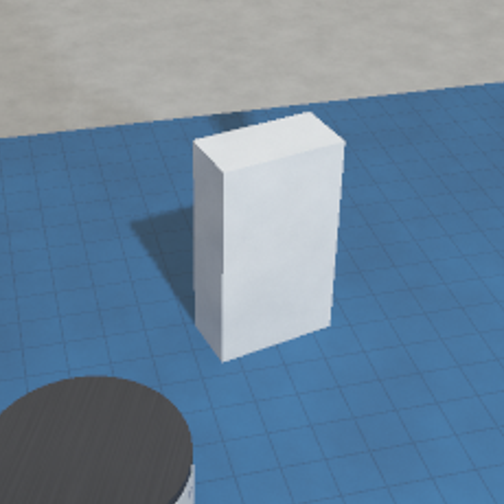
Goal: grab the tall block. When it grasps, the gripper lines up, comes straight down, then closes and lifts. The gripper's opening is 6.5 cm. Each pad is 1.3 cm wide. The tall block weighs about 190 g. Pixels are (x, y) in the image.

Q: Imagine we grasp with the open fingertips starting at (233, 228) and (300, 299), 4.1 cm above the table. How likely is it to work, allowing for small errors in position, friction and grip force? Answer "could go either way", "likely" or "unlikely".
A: likely
